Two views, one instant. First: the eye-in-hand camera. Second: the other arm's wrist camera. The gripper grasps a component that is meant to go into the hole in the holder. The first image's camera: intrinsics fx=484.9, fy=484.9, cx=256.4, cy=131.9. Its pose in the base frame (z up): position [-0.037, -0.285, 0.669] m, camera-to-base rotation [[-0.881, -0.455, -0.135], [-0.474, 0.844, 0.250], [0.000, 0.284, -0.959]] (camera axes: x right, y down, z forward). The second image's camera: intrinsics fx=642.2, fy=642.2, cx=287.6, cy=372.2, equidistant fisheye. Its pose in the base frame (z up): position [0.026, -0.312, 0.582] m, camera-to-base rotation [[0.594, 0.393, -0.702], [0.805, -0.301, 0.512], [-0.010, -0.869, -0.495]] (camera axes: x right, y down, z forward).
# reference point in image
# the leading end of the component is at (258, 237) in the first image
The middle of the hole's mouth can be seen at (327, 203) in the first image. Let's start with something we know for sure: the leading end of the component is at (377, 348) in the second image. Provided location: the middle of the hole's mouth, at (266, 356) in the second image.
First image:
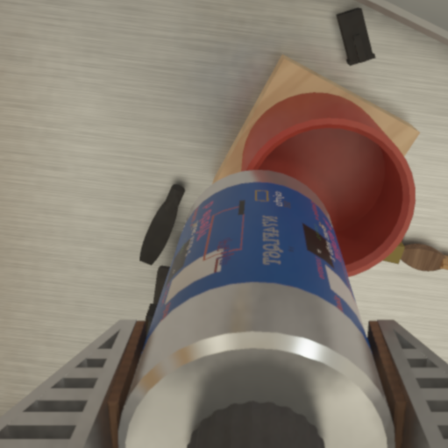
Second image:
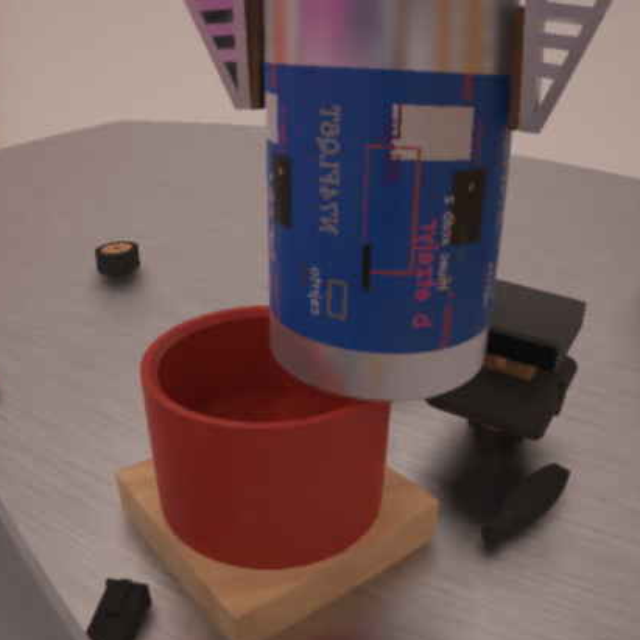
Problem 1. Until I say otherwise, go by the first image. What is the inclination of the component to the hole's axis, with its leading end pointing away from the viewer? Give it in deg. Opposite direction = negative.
1
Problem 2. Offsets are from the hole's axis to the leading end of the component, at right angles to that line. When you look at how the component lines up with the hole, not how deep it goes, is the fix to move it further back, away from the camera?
No
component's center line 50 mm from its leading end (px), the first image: (257, 324)
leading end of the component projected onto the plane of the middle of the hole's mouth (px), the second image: (377, 353)
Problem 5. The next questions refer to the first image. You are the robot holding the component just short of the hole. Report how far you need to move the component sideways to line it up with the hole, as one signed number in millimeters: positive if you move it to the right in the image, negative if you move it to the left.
+27.5 mm
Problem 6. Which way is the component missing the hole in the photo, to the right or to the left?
It's missing it to the left.
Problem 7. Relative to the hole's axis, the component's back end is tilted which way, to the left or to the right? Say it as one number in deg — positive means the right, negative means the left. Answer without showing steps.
0
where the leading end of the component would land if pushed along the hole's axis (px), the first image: (258, 235)
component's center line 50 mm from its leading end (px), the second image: (387, 158)
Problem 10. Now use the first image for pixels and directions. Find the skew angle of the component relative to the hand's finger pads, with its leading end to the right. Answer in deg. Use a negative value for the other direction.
0
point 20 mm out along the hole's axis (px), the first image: (335, 229)
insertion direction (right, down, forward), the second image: [0.01, 0.87, 0.50]
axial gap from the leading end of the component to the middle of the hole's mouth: 1.4 mm
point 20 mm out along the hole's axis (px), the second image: (264, 284)
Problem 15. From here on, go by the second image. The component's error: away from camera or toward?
Away from the camera.
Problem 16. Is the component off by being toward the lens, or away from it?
Away from the lens, 2.7 mm.
